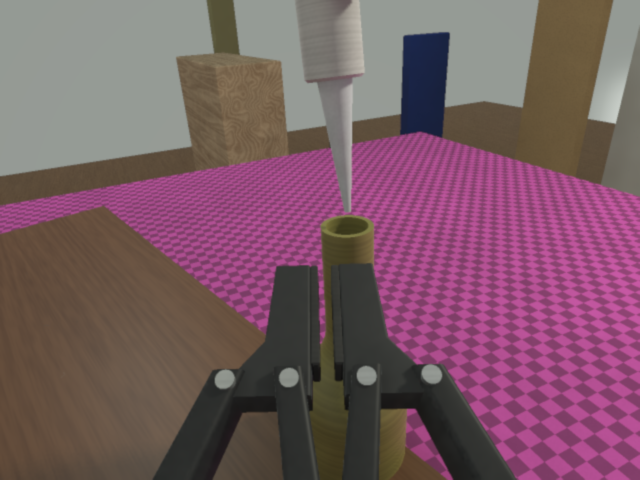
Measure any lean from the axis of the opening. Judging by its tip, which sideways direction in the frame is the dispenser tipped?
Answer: Right
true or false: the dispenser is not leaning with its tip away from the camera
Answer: true
